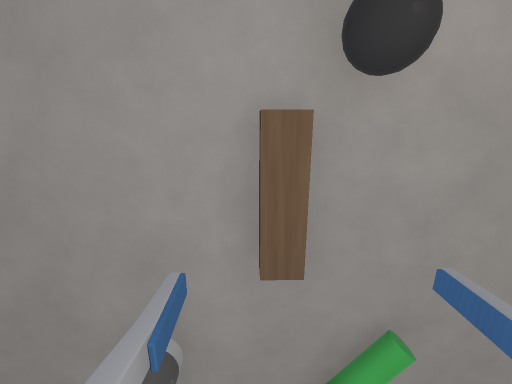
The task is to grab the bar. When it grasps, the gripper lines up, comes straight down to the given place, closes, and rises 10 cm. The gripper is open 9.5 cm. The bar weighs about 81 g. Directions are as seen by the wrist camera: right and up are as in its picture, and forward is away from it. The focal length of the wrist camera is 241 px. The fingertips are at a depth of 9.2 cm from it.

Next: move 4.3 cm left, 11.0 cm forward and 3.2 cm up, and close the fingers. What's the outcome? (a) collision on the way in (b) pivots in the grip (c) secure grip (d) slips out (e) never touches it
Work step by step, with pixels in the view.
Open fingertips: (172, 194) and (286, 193)
Their height above the table: 1.1 cm
Way in: a finger hits the bar at (291, 193).
Answer: a

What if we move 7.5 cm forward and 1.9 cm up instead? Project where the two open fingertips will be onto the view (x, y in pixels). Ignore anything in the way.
(217, 214) and (354, 212)

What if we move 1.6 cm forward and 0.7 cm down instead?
(196, 284) and (408, 280)
